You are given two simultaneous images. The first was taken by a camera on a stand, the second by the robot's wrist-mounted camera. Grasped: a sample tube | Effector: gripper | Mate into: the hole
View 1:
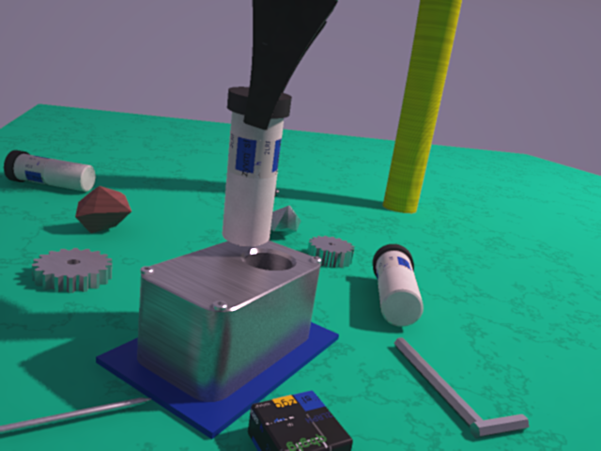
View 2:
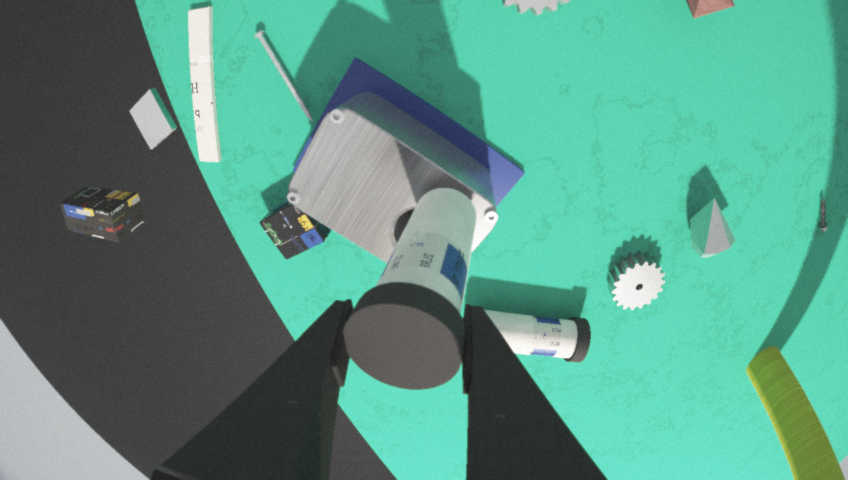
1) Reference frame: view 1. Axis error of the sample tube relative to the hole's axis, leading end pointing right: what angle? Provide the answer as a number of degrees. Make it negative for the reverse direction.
1
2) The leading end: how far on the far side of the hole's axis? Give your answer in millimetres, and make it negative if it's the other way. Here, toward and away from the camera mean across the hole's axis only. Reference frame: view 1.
12
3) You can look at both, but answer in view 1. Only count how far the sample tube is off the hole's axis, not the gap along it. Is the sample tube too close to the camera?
No.
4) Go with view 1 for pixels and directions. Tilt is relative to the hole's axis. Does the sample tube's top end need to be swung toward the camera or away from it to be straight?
The top end needs to be swung away from the camera.
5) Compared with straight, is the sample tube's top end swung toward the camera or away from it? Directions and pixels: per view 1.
The top end is swung toward the camera.
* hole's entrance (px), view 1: (268, 259)
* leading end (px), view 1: (245, 236)
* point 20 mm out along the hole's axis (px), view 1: (273, 227)
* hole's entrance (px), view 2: (421, 235)
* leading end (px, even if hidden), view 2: (446, 215)
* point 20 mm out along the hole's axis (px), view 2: (417, 257)
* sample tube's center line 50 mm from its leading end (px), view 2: (425, 278)
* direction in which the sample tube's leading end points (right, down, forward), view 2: [0.20, -0.49, 0.85]
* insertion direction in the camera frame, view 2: [0.11, -0.50, 0.86]
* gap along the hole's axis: 8 mm
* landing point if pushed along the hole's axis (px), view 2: (446, 208)
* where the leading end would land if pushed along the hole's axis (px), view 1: (244, 248)
